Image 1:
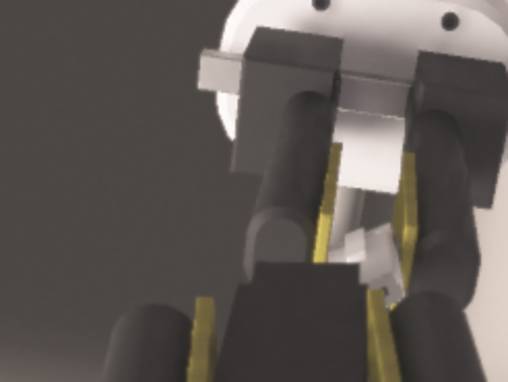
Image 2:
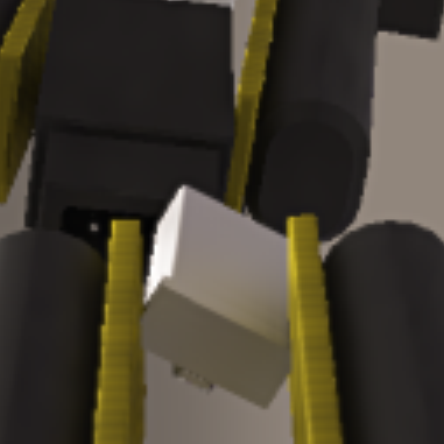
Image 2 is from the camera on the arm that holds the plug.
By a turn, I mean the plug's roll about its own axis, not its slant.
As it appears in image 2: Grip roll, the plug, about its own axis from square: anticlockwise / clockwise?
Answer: clockwise

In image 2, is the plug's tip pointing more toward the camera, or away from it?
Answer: away

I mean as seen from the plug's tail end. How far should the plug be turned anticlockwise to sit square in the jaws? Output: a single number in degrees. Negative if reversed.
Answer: 30
